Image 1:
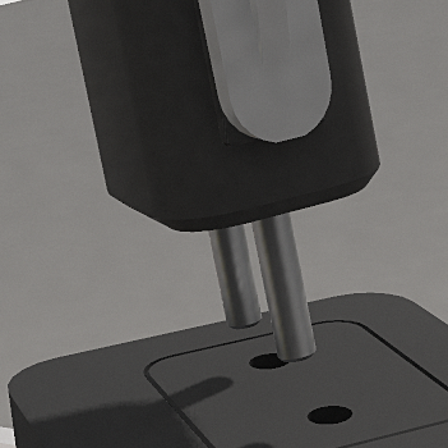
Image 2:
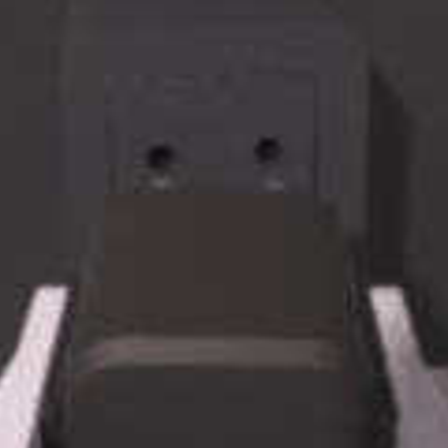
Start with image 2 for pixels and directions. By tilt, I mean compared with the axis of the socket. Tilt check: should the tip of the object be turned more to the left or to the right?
left
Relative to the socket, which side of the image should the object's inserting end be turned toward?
Left
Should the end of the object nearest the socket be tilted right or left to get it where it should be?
left
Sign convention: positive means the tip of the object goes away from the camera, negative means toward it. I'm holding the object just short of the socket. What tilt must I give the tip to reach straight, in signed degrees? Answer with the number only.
2
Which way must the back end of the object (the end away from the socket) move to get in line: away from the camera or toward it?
Toward it
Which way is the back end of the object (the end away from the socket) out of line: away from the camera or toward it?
Away from the camera
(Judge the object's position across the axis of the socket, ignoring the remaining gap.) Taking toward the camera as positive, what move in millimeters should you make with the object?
2.9 mm
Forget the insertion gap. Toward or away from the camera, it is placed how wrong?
Too far away from the camera
